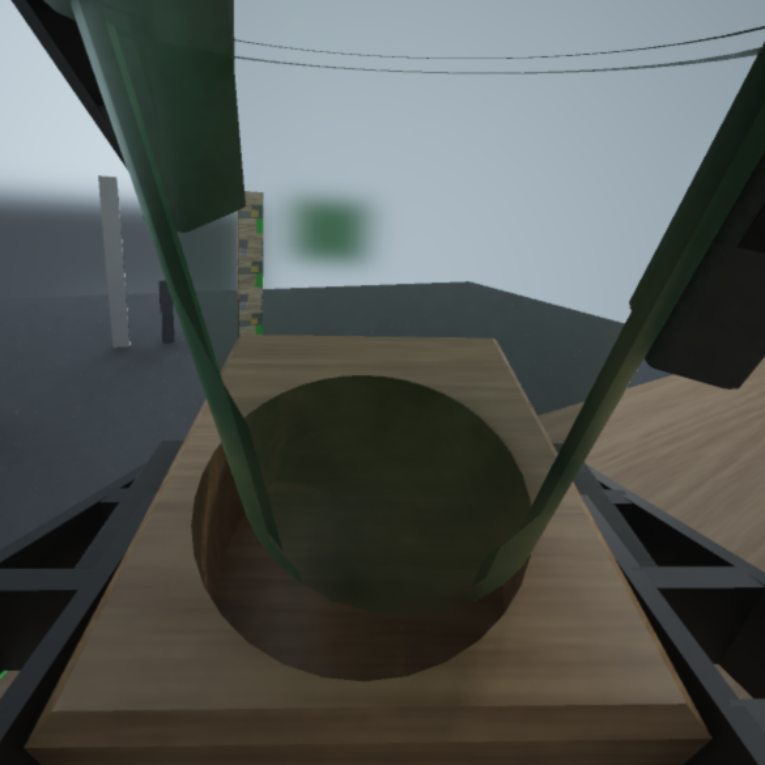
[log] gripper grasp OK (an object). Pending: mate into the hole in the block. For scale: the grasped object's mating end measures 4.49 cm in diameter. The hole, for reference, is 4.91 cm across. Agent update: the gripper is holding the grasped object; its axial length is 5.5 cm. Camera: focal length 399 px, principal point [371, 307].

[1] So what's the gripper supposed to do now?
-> Move the object 4.1 mm to the left and 2.3 mm toward the viewer. Then push it straight in.
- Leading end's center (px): [392, 450]
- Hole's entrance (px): [364, 474]
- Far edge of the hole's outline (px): [372, 375]
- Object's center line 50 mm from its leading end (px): [421, 80]
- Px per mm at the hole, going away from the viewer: 5.5
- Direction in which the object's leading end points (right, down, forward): [-0.03, 0.89, 0.45]
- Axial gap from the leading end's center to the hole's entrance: 2.8 mm
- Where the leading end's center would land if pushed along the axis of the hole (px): [391, 463]
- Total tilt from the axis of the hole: 1°
